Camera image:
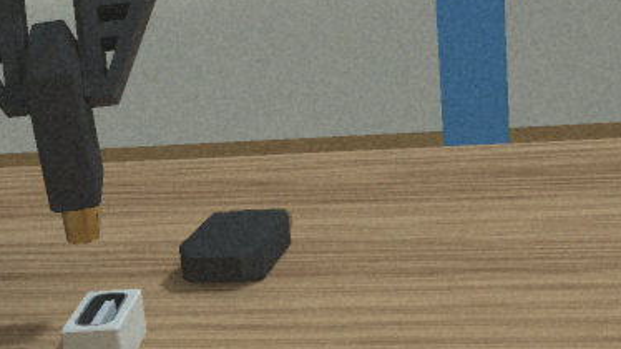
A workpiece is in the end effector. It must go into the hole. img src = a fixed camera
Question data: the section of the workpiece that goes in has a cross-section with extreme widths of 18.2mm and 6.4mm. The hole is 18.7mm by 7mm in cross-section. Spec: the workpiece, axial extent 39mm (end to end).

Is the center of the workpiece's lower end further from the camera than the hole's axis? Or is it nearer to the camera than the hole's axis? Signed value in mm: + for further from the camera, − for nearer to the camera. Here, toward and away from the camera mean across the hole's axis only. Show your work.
Lower end at (85, 226), hole at (101, 308)
Gap along the axis ≈ 17.6 mm
Pushed straight in, it lands at (98, 309)
Its miss has a component of 0.1 px nearer to the camera
Scale that way ≈ 1.55 px/mm
Offset = 0.1 / 1.55 = 0.1 mm
So: -0.1
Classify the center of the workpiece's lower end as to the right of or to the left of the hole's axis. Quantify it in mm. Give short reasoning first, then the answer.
Lower end at (85, 226), hole at (101, 308)
Gap along the axis ≈ 17.6 mm
Pushed straight in, it lands at (98, 309)
Its miss has a component of 4.0 px to the left
Scale that way ≈ 4.95 px/mm
Offset = 4.0 / 4.95 = 0.8 mm
So: left, 0.8 mm
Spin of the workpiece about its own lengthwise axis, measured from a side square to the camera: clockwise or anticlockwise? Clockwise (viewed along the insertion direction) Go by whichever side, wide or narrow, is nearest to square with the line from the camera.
clockwise
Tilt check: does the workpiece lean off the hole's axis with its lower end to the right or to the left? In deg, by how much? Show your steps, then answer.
Lower end at (85, 226)
30 mm back along its center line: (55, 79)
If it were straight, that would be at (61, 74)
The difference has a component of 6.1 px to the left
At about 5.32 px/mm, that's 6.1 / 5.32 = 1.1 mm
Its back end leans asin(1.1 / 30) = 2° that way, so its lower end points to the right
So: right, 2°
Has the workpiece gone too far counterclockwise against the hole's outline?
Yes
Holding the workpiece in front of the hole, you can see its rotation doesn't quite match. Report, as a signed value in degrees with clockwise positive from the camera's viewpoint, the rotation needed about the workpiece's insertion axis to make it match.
+10 degrees
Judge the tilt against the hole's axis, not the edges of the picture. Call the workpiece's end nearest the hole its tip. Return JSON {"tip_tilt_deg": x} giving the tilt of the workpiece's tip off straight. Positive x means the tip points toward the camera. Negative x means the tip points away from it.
{"tip_tilt_deg": -7}
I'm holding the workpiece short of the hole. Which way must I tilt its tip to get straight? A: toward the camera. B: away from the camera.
A
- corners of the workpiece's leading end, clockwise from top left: (71, 211), (102, 206), (99, 241), (66, 246)
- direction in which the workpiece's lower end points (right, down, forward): [0.13, 0.88, 0.46]
